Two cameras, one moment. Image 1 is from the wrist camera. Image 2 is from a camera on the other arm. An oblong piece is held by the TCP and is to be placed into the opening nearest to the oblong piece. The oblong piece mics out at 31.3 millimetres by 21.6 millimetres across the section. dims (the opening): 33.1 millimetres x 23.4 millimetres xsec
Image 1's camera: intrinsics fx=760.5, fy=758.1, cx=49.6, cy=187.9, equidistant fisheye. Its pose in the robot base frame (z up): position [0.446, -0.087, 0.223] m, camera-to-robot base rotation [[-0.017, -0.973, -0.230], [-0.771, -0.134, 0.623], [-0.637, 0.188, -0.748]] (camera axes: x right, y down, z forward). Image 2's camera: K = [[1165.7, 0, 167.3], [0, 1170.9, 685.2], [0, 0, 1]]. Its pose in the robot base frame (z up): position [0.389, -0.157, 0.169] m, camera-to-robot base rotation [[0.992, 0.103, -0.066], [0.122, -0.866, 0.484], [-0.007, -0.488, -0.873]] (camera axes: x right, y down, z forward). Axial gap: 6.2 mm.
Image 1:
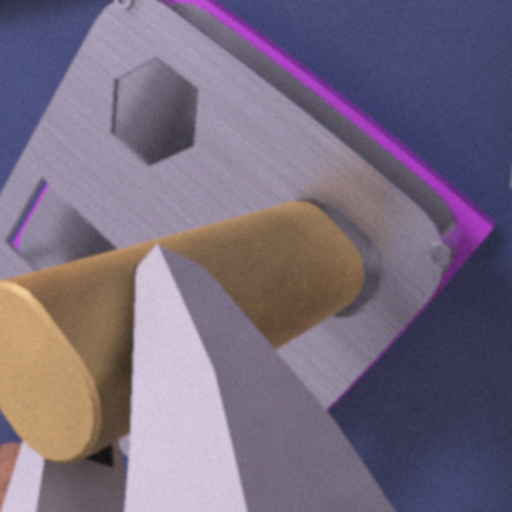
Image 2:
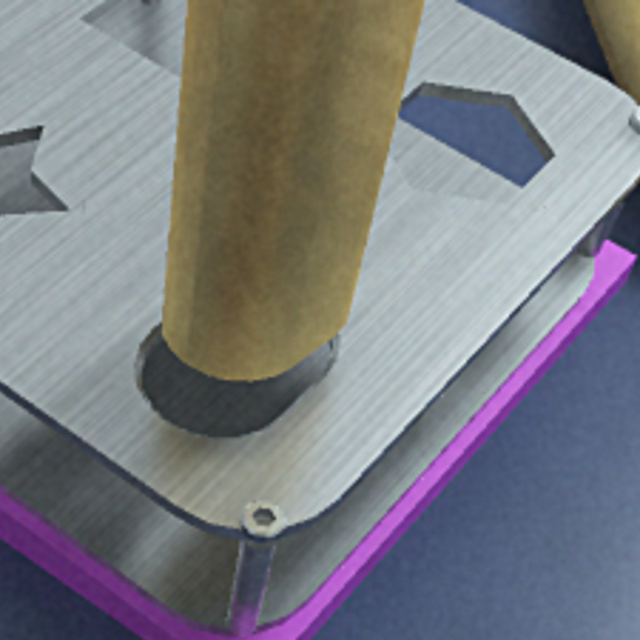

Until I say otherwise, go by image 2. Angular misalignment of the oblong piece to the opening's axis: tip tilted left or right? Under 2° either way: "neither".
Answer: neither

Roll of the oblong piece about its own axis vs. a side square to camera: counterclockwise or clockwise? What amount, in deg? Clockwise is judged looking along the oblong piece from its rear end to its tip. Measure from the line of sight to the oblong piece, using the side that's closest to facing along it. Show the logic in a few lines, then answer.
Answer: Across its tip, its midline runs from (206, 286) to (308, 352)
Square to the camera, that would run from (190, 308) to (323, 329)
So it's rolled about 35° clockwise
So: 35° clockwise

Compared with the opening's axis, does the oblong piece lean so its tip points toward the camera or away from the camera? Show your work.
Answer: If it were straight, the oblong piece would be seen about 44° from end-on
It's seen about 52° from end-on
Its rear end leans 52 - 44 = 8° away from the camera, so its tip points toward the camera
So: toward

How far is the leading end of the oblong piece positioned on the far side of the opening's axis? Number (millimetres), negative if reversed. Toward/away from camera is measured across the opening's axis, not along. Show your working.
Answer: Image 2: tip at (256, 319), opening at (238, 352)
Image 1: tip at (313, 255), opening at (323, 258)
Let g be the gap along the axis, d the offset away from image 2's camera, and s the offset to the right in image 2
s ≈ 1.9 mm
In image 2 it looks 5.1 mm out along the axis: 0.68 g + 0.73 d - 0.01 s = 5.1
In image 1 it looks -2.1 mm across the axis (down is positive): -0.71 d - 0.7 s = -2.1
Solving: g = 6.4 mm, d = 1.1 mm
So: +1.1

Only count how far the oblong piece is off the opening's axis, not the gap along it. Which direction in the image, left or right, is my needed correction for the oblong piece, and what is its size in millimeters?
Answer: Left, 1.9 mm

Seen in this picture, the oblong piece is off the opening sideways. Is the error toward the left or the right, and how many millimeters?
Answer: Toward the right, 1.9 mm

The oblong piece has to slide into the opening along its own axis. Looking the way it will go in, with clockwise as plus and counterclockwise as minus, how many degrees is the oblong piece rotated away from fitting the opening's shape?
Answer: +4°
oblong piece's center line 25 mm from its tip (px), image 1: (267, 276)
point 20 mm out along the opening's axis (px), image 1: (299, 276)
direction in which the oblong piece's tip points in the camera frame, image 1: [0.70, -0.11, 0.71]
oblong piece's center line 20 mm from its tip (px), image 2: (276, 197)
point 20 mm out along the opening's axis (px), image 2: (253, 249)
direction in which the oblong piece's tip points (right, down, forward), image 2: [-0.07, 0.55, 0.83]
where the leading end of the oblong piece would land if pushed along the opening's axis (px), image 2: (251, 348)
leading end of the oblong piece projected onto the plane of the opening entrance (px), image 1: (320, 250)

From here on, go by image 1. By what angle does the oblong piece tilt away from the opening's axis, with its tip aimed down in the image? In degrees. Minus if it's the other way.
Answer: 0
